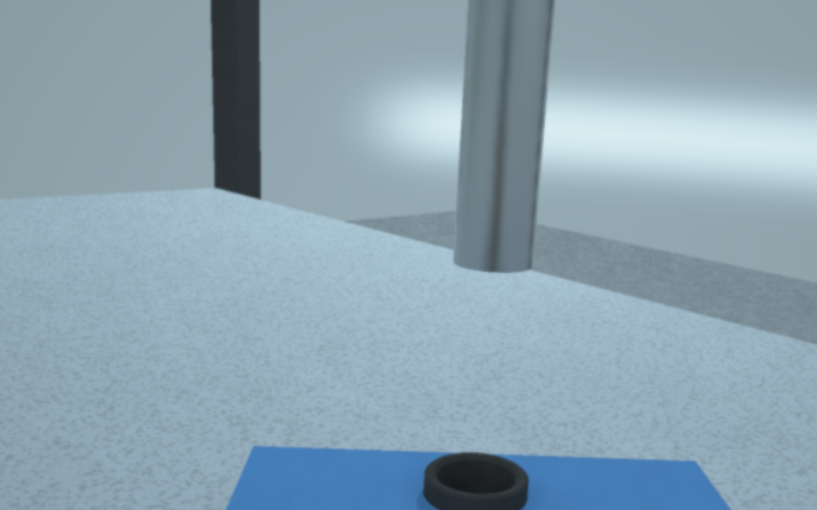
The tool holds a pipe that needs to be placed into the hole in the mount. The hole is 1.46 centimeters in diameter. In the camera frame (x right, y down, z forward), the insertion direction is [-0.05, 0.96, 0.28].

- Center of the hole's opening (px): (476, 473)
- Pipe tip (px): (493, 263)
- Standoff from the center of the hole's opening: 38.1 mm
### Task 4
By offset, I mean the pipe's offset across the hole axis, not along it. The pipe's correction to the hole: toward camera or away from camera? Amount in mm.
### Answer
Toward camera, 5.6 mm.
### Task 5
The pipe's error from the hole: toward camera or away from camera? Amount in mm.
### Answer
Away from camera, 5.6 mm.
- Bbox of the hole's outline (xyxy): [437, 456, 516, 491]
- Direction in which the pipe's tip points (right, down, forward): [-0.05, 0.96, 0.28]
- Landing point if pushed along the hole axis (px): (479, 460)
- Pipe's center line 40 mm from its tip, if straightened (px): (509, 25)
